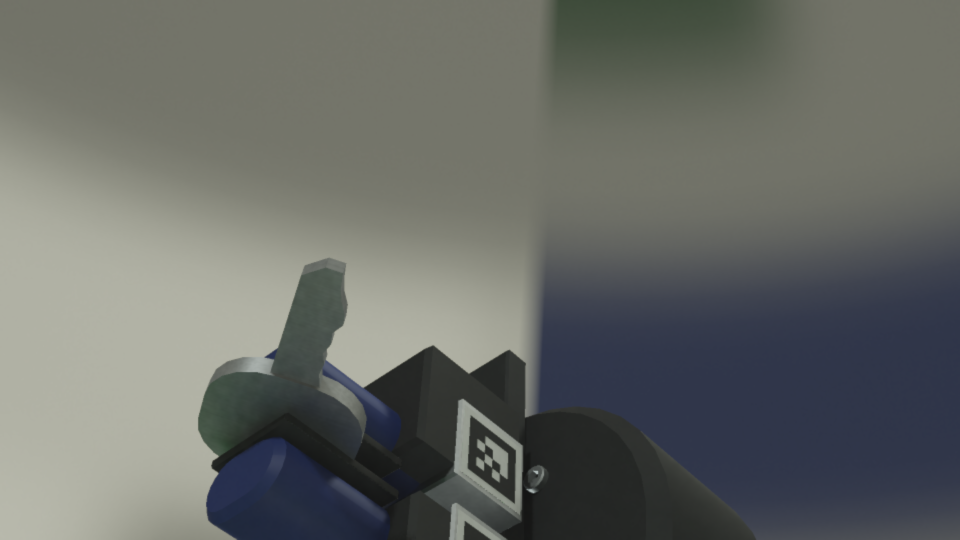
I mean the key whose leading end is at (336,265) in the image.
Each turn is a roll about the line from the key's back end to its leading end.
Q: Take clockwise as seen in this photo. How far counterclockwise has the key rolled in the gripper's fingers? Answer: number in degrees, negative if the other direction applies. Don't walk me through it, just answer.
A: -5.5
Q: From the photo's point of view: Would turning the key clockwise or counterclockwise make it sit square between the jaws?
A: Counterclockwise
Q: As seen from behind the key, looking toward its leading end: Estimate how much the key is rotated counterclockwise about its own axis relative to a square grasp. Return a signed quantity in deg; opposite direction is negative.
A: 5.5
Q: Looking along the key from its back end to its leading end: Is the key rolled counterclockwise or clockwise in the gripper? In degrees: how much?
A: Counterclockwise, 5.5°
